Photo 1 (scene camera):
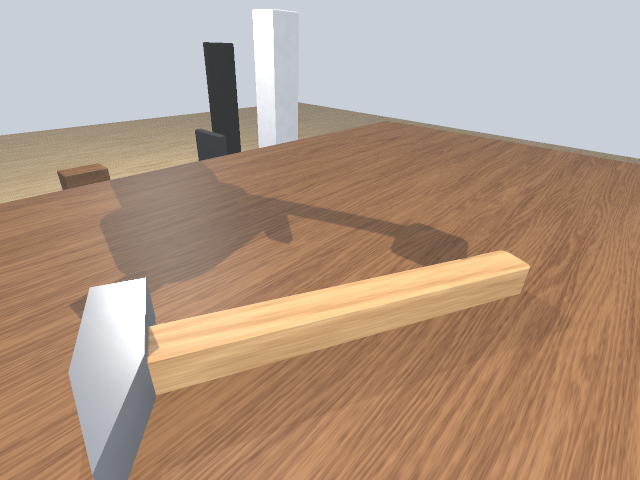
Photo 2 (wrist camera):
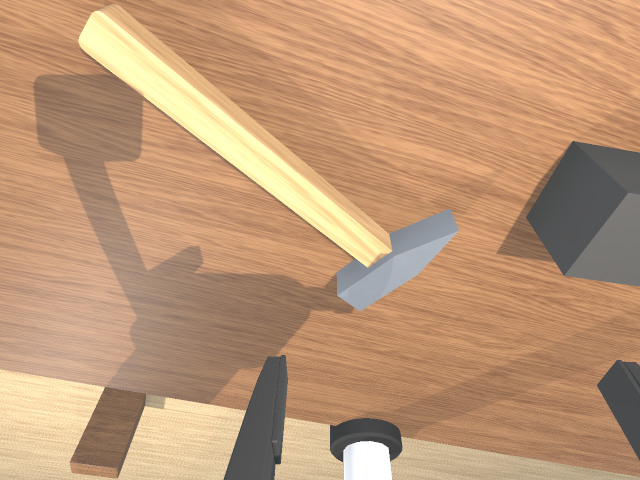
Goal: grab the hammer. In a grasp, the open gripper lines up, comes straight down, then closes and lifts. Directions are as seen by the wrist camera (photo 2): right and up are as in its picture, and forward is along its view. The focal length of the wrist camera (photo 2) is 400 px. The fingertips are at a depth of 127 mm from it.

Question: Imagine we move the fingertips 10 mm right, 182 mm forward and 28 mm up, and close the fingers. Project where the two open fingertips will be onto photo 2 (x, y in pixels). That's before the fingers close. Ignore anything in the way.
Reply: (319, 257) and (450, 258)

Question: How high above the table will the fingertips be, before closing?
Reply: 7 mm

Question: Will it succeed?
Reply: Yes

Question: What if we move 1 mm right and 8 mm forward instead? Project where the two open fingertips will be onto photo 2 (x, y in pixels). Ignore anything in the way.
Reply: (291, 360) and (591, 364)

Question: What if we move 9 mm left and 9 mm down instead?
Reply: (260, 394) and (578, 399)

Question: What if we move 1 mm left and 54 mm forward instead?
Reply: (294, 329) and (518, 333)
